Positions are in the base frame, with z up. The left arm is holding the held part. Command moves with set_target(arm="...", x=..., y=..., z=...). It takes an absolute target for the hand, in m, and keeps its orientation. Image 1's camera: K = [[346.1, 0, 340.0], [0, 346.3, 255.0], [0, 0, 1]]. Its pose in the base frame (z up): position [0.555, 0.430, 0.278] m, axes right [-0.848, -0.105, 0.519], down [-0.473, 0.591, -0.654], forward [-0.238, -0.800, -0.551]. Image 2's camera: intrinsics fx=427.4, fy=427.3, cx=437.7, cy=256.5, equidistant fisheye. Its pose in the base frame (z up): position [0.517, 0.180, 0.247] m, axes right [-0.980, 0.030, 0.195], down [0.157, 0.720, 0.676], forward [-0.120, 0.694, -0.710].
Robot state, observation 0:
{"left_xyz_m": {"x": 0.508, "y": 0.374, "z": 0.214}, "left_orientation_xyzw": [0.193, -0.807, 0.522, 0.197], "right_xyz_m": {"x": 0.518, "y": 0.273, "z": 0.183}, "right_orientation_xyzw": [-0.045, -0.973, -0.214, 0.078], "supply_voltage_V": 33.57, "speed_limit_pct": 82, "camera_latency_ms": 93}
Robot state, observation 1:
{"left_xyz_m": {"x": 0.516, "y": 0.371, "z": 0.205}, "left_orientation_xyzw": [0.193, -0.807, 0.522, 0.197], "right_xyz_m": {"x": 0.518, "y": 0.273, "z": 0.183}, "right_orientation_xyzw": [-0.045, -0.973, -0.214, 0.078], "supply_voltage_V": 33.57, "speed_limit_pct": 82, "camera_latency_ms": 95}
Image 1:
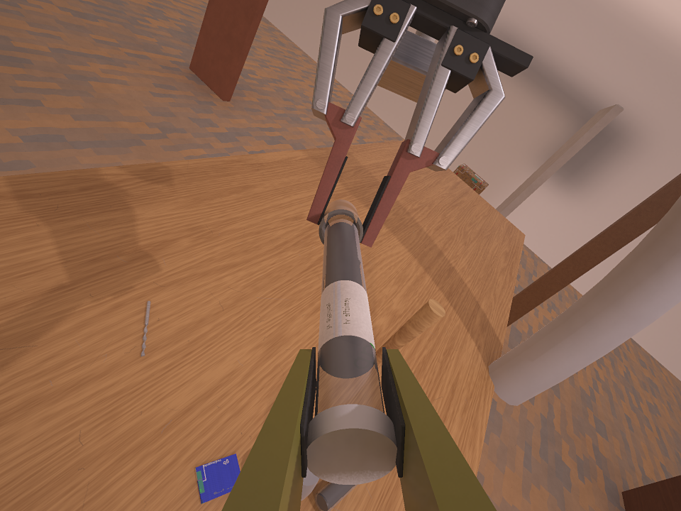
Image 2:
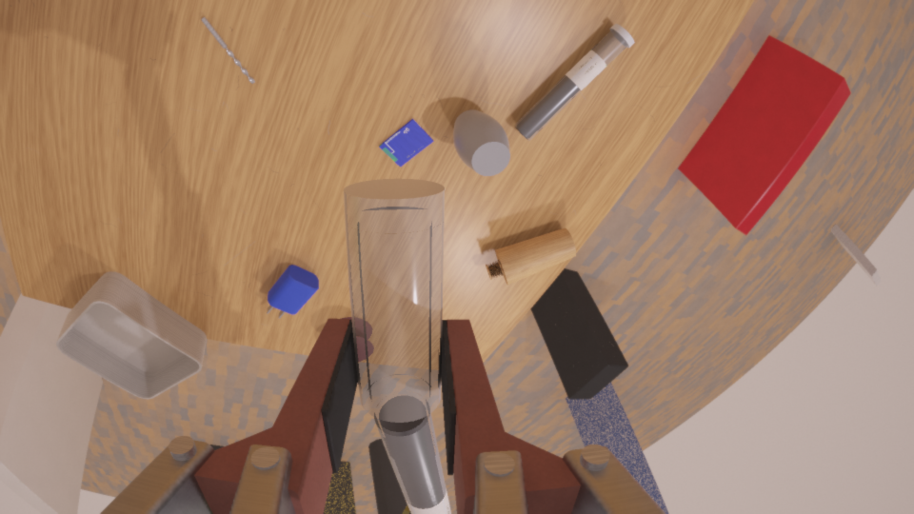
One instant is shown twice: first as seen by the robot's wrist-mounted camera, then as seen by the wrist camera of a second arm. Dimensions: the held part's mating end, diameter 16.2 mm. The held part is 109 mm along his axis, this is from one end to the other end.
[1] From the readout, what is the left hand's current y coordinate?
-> 0.371

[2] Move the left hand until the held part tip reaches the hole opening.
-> set_target(arm="left", x=0.515, y=0.366, z=0.203)

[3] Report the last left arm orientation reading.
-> [0.193, -0.807, 0.522, 0.197]
